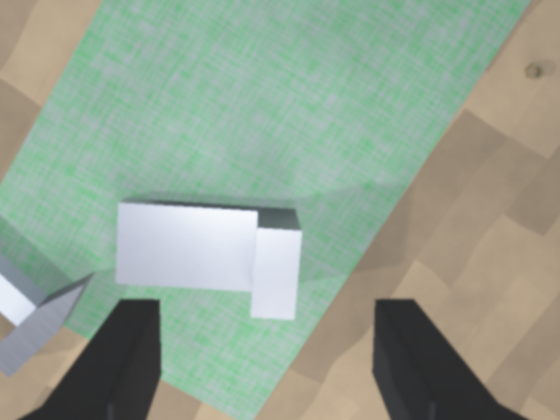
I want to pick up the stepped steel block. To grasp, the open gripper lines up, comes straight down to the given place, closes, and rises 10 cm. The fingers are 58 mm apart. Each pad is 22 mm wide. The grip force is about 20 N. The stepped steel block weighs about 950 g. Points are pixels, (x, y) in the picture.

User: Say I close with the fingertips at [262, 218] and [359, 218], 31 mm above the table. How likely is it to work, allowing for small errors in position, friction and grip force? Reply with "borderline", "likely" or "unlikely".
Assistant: unlikely
